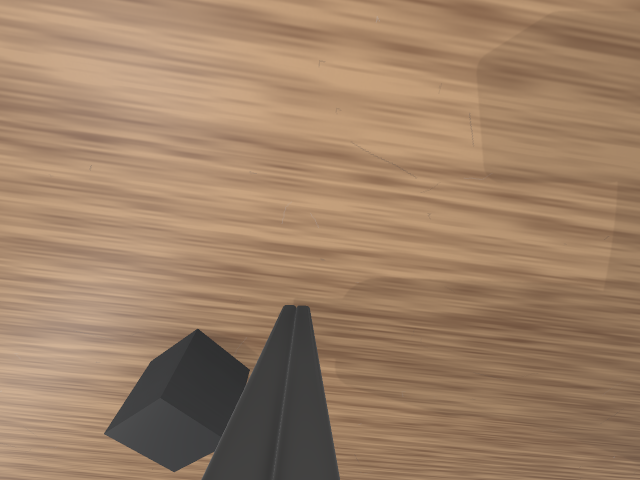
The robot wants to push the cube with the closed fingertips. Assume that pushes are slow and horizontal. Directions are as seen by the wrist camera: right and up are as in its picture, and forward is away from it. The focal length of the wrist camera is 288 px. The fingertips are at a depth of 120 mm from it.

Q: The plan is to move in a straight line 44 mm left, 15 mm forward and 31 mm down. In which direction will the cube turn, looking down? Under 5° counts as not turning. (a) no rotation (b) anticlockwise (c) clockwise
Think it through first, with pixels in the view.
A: The push goes from (296, 310) to (206, 368).
In the view, it goes mostly left.
The center of mass is at (186, 397). Projected to the push's height, it's at (196, 374).
The push's line passes through the center of mass.
Pushing left, through the center of mass, slides it with almost no turn.
Answer: a
